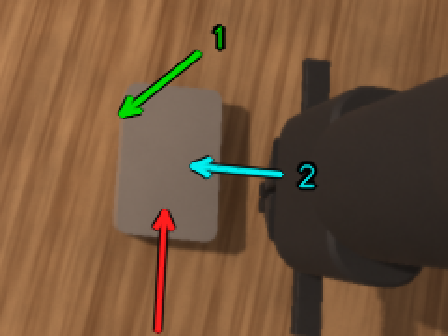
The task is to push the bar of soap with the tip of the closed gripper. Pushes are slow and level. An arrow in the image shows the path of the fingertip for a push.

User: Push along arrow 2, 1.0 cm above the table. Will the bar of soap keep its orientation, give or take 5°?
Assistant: Yes
